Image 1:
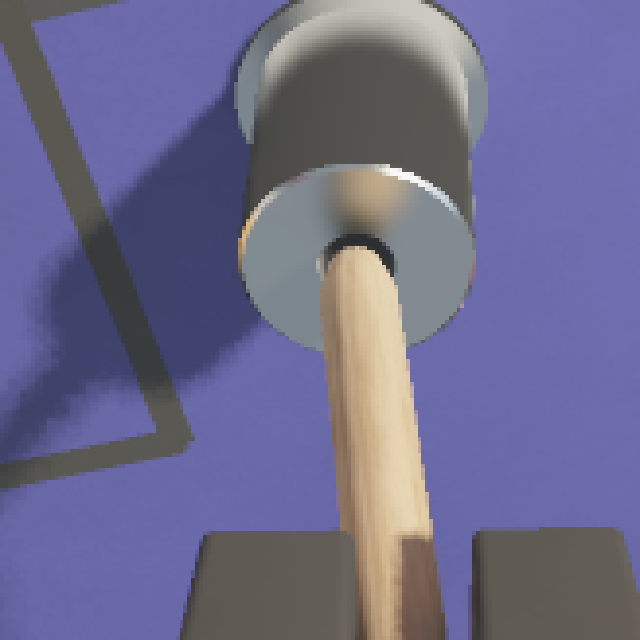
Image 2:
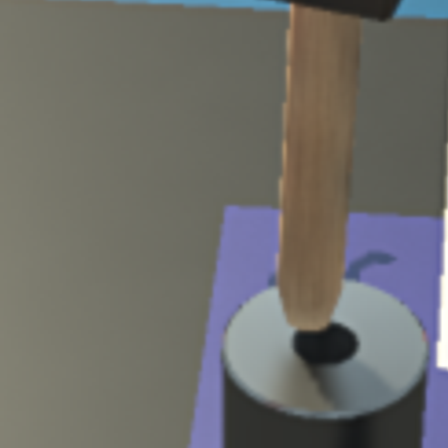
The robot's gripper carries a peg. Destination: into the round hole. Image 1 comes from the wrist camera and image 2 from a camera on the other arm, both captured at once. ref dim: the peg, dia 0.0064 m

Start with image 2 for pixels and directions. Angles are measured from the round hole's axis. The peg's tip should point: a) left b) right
b
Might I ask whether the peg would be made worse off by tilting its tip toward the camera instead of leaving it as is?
Yes
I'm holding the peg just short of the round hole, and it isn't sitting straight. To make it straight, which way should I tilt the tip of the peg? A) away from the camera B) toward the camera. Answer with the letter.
A
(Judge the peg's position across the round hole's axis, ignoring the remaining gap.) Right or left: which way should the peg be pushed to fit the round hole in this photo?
It should be pushed to the right.
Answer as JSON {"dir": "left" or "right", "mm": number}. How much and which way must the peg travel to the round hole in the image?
{"dir": "right", "mm": 1.7}
